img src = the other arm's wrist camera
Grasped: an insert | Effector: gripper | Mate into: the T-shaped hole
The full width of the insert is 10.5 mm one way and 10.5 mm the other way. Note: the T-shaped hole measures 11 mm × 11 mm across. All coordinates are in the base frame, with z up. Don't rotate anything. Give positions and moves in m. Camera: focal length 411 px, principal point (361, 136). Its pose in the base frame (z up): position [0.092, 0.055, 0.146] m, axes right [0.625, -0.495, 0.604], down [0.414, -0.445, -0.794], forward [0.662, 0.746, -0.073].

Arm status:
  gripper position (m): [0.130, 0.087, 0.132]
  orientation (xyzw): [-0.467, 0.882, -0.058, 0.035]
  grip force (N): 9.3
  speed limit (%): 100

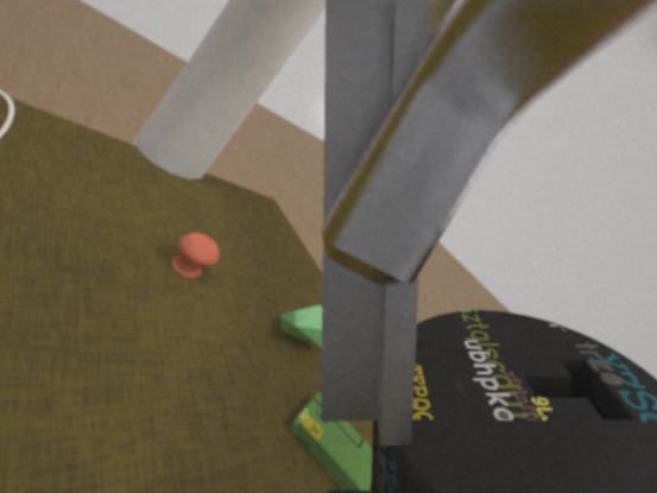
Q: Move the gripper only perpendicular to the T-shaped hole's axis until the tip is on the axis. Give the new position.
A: [0.151, 0.077, 0.149]
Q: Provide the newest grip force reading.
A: 9.3 N
